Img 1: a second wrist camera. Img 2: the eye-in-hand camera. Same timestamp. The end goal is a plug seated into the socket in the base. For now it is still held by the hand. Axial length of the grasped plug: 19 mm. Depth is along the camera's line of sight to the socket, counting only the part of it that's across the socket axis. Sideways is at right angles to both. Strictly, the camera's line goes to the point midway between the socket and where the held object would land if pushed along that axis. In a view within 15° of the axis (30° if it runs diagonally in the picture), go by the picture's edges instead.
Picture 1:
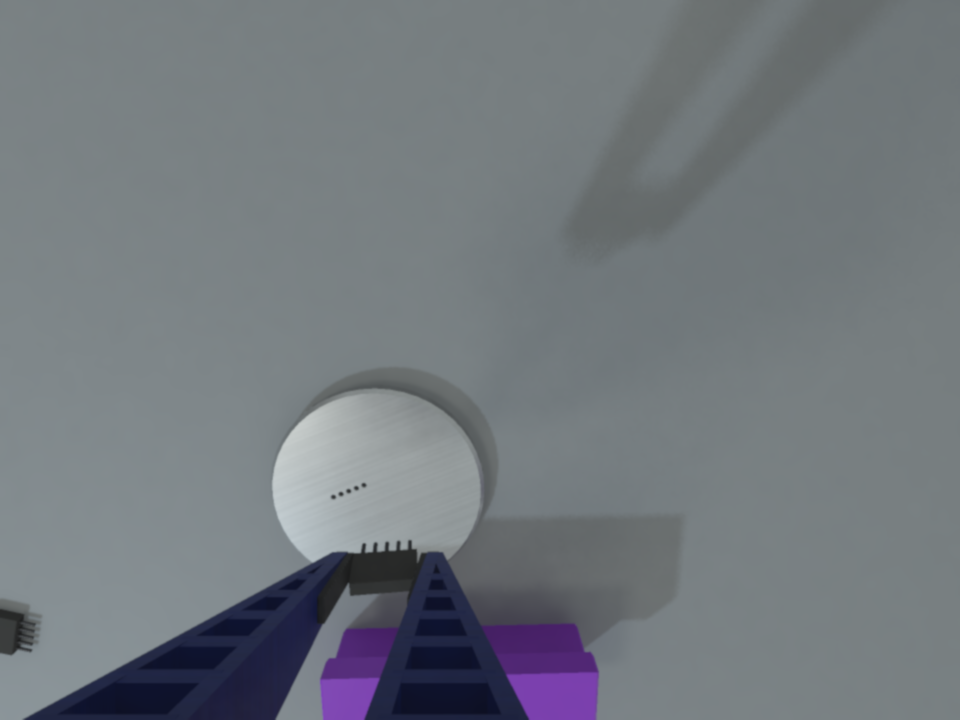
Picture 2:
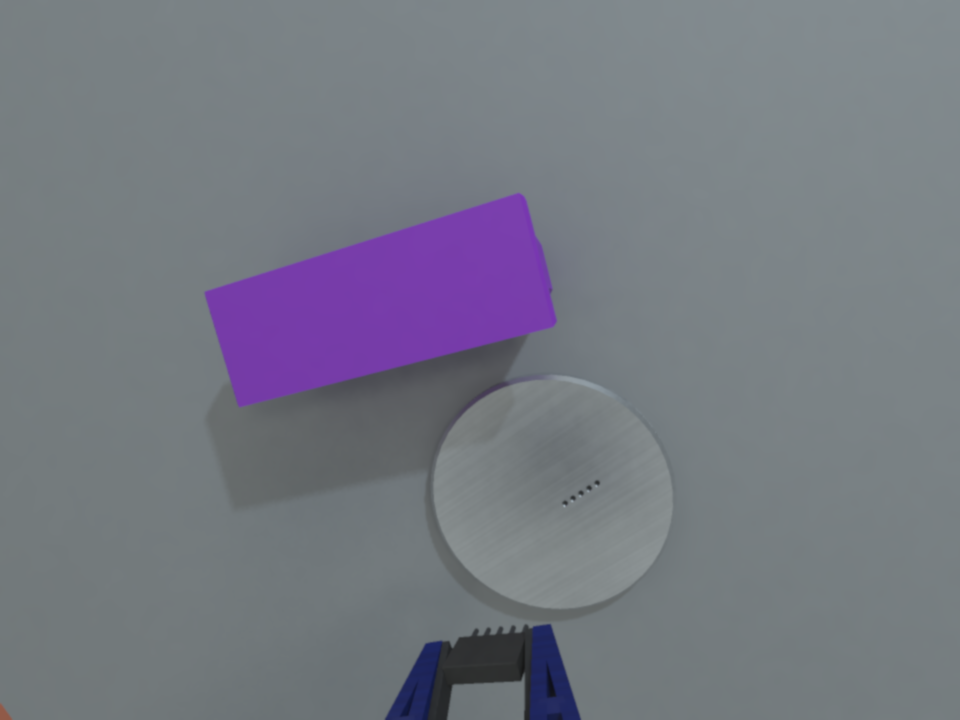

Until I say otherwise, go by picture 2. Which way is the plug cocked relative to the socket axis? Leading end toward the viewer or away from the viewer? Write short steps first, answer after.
If it were straight, the plug would be seen about 35° from end-on
It's seen about 33° from end-on
Its rear end leans 35 - 33 = 2° toward the viewer, so its leading end points away from the viewer
So: away

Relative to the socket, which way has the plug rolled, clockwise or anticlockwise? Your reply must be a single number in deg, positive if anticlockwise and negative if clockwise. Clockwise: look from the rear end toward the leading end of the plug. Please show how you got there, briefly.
Across its leading end, its midline runs from (474,630) to (528,626)
Matched to the socket, that would run from (478,641) to (524,616)
So it's rolled about 22° clockwise
So: -22

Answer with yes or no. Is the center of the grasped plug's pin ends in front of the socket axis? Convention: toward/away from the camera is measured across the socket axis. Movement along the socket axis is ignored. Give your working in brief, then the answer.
Picture 2: leading end at (501,628), socket at (581,493)
Picture 1: leading end at (387,543), socket at (348,491)
Let g be the gap along the axis, d the offset away from picture 2's camera, and s the offset to the right in picture 2
s ≈ -19.4 mm
In picture 2 it looks 35.3 mm out along the axis: 0.36 g + 0.92 d + 0.13 s = 35.3
In picture 1 it looks 9.7 mm out along the axis: 0.48 g - 0.87 d + 0.09 s = 9.7
Solving: g = 57.5 mm, d = 18.6 mm
So: no
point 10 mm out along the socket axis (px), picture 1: (343,502)
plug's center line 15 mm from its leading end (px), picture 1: (384,576)
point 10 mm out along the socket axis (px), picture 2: (581,504)
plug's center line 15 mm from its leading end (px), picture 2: (485,663)
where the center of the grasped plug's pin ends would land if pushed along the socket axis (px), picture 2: (522,533)
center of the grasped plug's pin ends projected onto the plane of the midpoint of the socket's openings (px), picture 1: (406,466)

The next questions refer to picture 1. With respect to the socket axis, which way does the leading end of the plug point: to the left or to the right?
left

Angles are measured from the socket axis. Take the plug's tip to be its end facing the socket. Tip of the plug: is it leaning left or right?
Left.
